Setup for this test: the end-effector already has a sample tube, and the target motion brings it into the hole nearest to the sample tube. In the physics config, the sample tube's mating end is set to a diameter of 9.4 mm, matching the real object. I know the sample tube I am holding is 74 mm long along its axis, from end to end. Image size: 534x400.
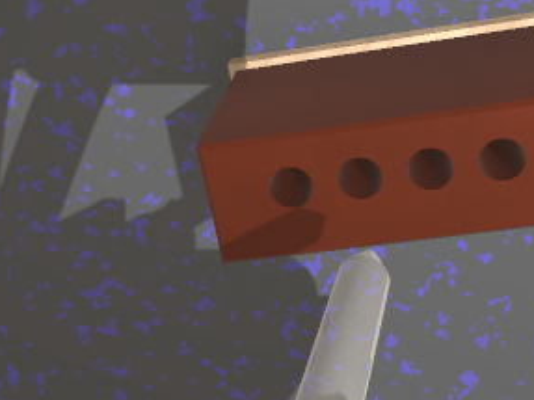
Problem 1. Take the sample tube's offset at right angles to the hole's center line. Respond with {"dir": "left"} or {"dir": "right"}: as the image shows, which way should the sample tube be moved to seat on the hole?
{"dir": "left"}
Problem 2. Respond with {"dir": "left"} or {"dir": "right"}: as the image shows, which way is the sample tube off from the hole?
{"dir": "right"}
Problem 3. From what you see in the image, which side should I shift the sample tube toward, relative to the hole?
The left
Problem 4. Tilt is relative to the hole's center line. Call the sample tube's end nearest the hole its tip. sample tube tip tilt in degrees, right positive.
7.3
